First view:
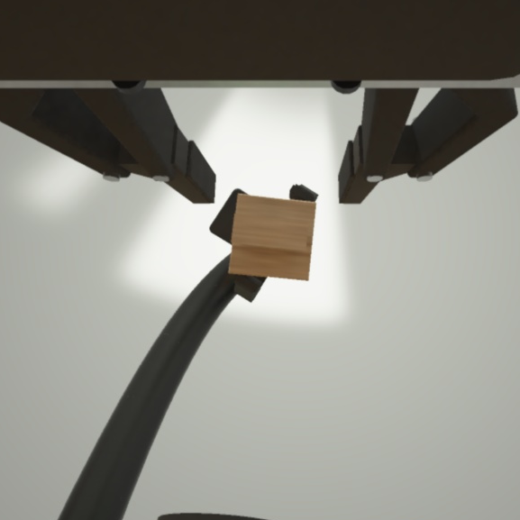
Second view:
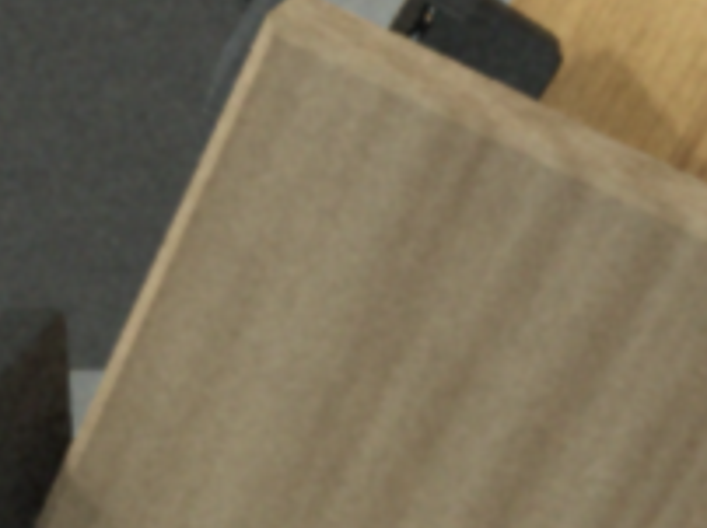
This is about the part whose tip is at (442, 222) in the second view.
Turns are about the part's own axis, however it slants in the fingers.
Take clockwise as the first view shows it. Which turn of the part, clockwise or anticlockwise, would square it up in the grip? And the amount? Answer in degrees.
clockwise, 25.9°
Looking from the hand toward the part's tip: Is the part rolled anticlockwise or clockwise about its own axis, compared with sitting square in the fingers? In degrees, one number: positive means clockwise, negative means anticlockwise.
25.9
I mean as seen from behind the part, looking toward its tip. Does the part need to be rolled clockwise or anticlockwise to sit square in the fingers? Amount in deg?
anticlockwise, 25.9°
